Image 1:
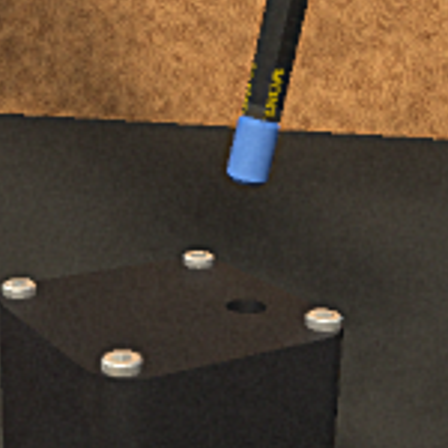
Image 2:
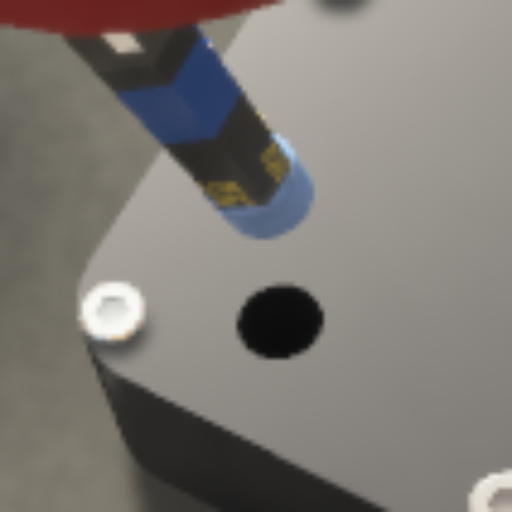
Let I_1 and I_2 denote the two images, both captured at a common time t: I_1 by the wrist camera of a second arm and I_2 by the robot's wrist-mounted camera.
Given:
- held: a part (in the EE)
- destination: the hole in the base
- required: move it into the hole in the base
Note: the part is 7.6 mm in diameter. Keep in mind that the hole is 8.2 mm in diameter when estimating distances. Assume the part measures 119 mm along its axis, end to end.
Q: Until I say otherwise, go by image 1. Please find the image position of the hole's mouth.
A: [246, 306]

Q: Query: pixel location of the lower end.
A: [245, 181]

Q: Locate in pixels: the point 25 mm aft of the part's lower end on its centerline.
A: [277, 43]

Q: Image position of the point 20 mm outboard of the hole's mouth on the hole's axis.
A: [250, 205]

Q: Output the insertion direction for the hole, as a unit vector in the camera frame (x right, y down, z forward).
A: [-0.02, 0.95, 0.30]

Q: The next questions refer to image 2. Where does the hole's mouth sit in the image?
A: [279, 322]

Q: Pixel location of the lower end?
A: [270, 200]

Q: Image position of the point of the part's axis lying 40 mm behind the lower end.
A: [172, 79]

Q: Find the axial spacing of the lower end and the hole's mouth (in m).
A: 0.0257 m

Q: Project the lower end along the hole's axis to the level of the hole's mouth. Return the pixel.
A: [269, 274]

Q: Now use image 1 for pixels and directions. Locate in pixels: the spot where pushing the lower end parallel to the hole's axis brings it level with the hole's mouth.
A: [240, 315]

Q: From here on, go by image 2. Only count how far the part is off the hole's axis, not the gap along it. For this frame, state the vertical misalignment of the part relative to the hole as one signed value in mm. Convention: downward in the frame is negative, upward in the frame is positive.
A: +5.3 mm

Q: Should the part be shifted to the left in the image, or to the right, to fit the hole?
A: It should be shifted to the right.

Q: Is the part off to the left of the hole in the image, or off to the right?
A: It's off to the left.

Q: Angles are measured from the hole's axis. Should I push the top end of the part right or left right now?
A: Right

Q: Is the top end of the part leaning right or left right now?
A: Left

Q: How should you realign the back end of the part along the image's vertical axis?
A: Tilt it up

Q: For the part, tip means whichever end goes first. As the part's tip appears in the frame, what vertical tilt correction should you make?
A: Tip tilted down

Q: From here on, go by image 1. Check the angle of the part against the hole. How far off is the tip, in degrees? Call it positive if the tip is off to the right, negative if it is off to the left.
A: -10°

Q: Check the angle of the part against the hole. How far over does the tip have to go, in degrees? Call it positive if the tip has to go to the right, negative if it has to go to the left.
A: +10°

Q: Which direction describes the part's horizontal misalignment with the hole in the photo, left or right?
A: Left

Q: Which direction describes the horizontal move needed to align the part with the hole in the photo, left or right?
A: Right
